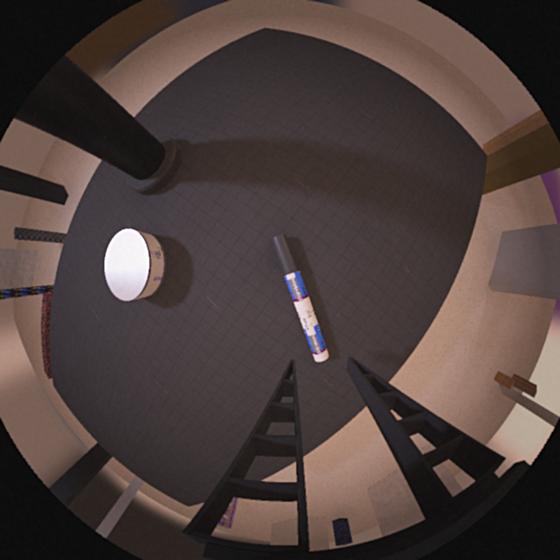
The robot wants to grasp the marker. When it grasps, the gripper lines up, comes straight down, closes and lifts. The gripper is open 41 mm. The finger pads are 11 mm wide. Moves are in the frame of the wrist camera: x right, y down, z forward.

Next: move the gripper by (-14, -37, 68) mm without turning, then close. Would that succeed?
Yes.

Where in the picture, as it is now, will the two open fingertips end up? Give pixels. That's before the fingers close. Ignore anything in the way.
(276, 306) and (315, 306)
